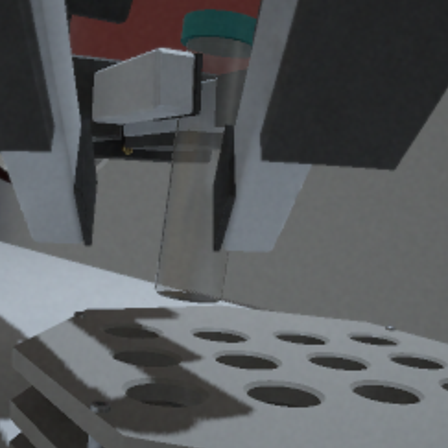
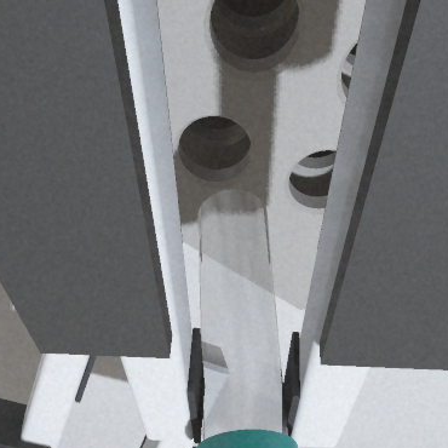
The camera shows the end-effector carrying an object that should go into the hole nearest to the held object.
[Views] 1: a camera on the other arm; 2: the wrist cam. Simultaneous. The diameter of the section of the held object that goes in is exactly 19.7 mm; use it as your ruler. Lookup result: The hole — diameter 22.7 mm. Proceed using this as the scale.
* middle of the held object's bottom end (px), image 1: (188, 296)
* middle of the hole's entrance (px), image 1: (165, 391)
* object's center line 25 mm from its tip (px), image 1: (200, 209)
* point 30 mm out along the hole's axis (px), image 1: (175, 288)
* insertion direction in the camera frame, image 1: [-0.09, 0.99, 0.08]
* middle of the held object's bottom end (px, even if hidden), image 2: (232, 214)
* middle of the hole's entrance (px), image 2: (215, 154)
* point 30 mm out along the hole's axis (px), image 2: (213, 227)
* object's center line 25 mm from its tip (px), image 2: (236, 285)
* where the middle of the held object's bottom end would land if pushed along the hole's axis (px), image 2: (232, 147)
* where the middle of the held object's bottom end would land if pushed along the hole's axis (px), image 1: (178, 387)
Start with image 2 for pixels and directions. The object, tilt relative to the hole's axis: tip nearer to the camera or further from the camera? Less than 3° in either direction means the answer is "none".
none
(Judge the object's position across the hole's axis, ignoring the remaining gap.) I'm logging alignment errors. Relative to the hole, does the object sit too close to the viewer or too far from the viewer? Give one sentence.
It sits too close to the viewer.
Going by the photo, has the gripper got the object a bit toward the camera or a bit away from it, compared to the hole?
A bit toward the camera, 2.3 mm.
